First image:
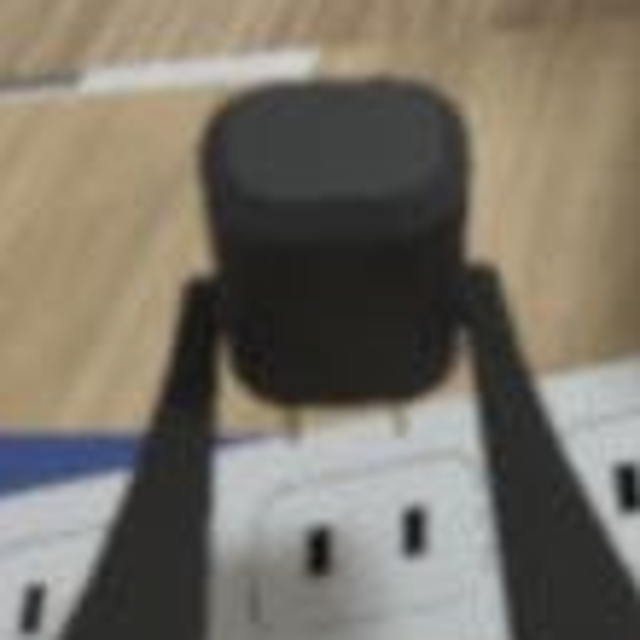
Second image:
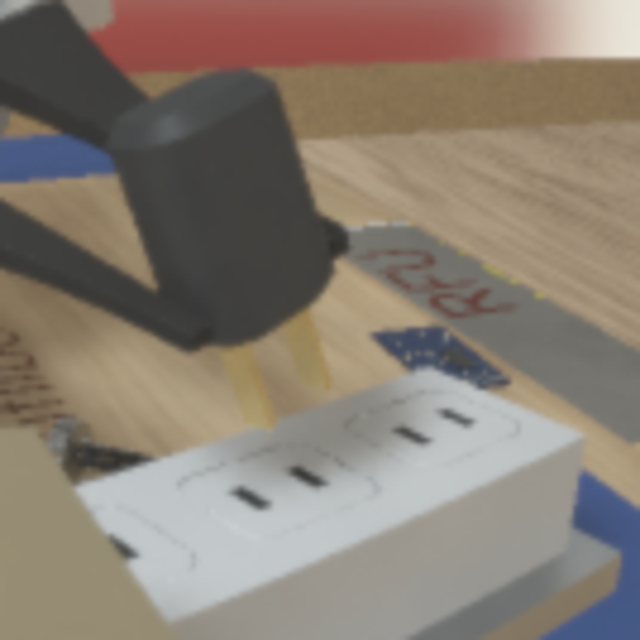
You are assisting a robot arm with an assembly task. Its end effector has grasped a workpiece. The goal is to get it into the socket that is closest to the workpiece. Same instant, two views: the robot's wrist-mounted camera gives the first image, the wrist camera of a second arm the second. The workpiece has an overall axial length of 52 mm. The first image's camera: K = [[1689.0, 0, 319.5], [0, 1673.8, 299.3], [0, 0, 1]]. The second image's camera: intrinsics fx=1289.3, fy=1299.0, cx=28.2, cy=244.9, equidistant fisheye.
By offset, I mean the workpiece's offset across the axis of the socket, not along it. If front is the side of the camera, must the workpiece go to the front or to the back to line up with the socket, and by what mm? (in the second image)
To the back, 5.5 mm.
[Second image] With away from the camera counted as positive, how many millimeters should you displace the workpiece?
5.5 mm
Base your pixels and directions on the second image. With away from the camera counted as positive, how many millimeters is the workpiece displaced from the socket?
-5.5 mm
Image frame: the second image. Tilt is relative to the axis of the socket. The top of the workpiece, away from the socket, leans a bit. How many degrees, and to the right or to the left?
19.8° to the left
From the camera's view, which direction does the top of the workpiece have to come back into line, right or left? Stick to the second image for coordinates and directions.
Right
